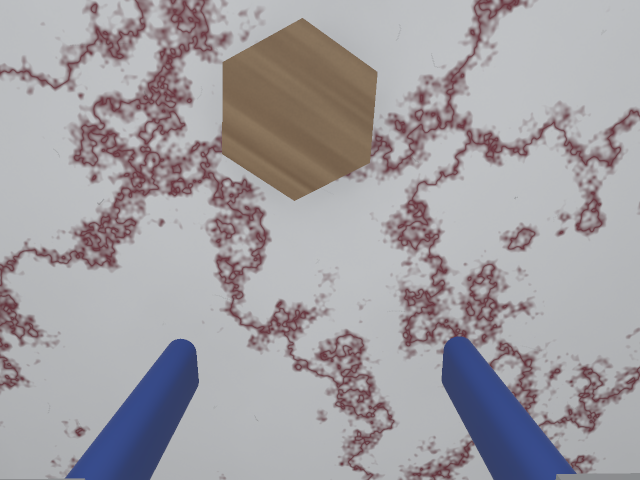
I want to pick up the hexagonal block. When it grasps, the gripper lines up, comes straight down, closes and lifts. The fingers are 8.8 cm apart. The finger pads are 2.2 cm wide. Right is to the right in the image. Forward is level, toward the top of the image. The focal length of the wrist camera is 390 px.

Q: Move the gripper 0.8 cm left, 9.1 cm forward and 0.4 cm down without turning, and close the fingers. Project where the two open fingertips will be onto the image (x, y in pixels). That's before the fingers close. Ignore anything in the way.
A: (157, 99) and (434, 97)

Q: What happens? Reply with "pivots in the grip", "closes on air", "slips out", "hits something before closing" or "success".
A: closes on air

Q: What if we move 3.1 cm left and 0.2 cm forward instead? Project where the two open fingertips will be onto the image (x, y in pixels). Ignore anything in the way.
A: (109, 362) and (355, 360)
